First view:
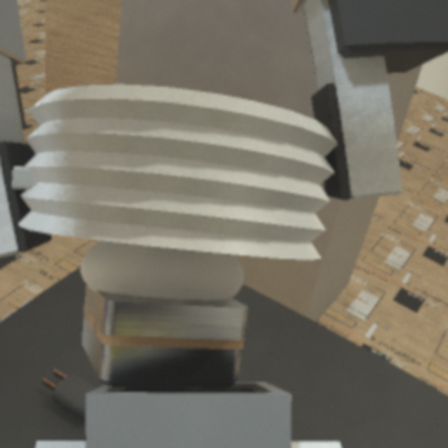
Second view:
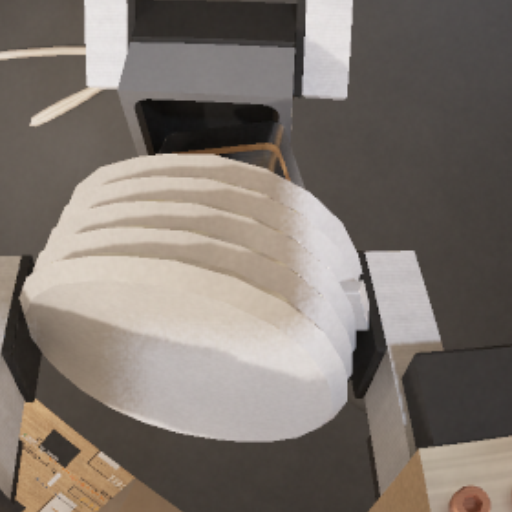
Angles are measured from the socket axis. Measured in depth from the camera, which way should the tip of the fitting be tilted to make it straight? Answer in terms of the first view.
Toward the camera

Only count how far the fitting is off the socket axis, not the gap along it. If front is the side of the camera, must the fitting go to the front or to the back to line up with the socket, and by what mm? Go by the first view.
To the front, 4.1 mm.

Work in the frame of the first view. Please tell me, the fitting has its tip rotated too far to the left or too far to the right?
Too far to the left.

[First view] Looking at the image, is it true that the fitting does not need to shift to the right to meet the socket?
No
